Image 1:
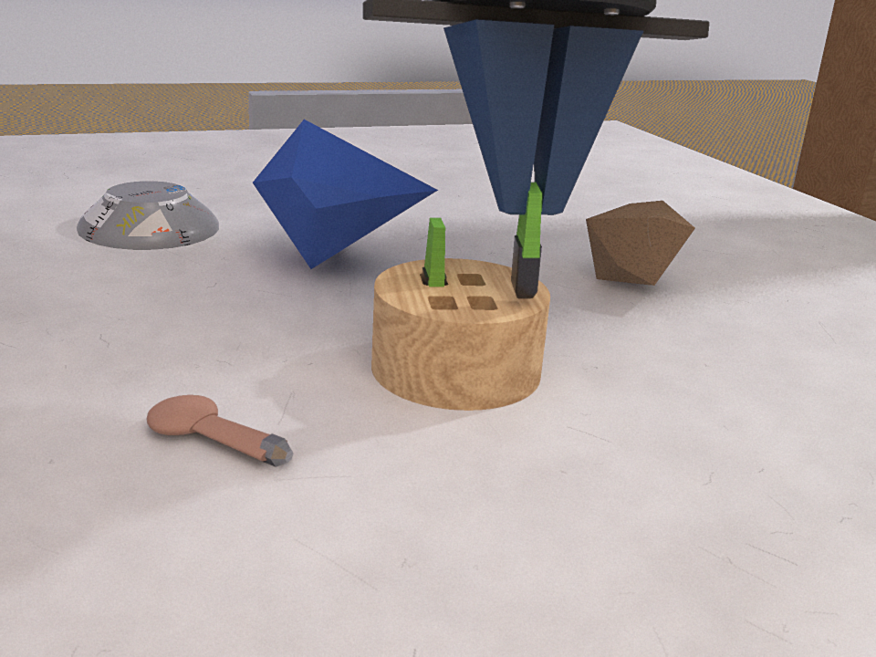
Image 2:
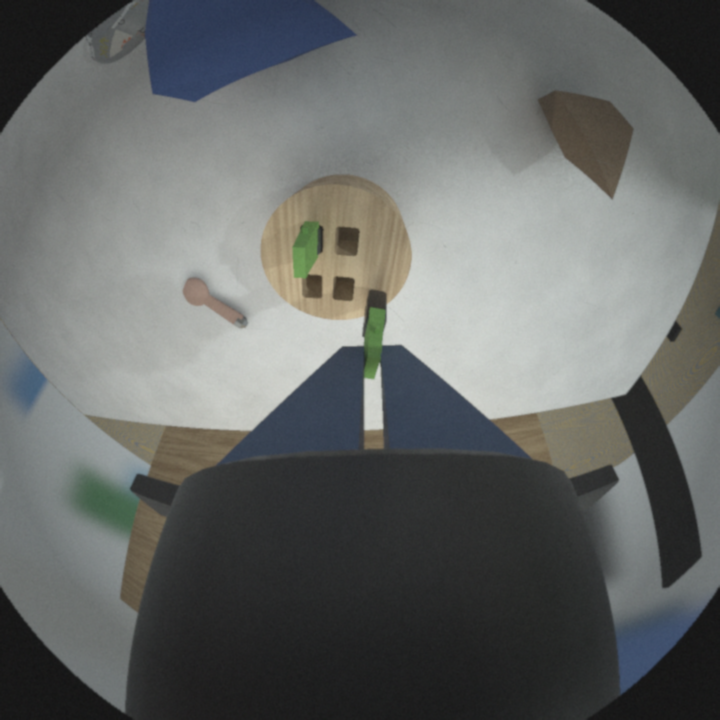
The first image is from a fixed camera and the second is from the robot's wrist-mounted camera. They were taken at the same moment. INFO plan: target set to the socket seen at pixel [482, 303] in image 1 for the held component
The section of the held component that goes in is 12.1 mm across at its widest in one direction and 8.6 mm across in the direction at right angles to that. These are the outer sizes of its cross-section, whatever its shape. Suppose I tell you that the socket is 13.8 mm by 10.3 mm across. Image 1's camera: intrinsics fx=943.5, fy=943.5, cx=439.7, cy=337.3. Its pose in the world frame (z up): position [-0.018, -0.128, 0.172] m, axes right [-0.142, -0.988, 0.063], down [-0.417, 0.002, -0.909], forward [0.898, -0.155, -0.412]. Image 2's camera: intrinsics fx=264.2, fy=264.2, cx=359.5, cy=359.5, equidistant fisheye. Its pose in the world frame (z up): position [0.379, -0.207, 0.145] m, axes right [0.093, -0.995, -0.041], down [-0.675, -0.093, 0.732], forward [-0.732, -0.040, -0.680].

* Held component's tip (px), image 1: [523, 293]
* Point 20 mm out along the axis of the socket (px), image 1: [486, 253]
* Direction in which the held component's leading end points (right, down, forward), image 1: [-0.04, 0.88, 0.47]
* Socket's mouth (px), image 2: [343, 289]
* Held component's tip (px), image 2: [375, 297]
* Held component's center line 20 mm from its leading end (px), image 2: [374, 326]
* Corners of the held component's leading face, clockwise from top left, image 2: [370, 288], [384, 291], [380, 305], [367, 303]
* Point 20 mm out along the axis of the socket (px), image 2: [339, 313]
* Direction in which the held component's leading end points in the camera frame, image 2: [0.08, -0.77, 0.63]
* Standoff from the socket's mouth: 4 mm
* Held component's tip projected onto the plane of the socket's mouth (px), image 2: [375, 292]
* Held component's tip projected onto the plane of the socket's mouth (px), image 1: [522, 303]

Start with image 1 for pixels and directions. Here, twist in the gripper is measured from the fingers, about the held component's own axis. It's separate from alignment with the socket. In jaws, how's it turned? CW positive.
+11°

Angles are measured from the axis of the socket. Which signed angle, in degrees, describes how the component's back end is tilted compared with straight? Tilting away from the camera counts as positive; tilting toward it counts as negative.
-4°

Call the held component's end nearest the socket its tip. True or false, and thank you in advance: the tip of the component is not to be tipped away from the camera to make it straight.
True

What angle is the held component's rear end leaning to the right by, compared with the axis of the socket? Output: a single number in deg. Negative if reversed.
-1

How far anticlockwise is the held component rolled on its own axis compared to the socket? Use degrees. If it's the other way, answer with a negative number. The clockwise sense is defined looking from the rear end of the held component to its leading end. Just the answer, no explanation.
-3

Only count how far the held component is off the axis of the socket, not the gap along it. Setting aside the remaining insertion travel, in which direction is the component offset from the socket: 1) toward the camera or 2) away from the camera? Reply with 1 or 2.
2
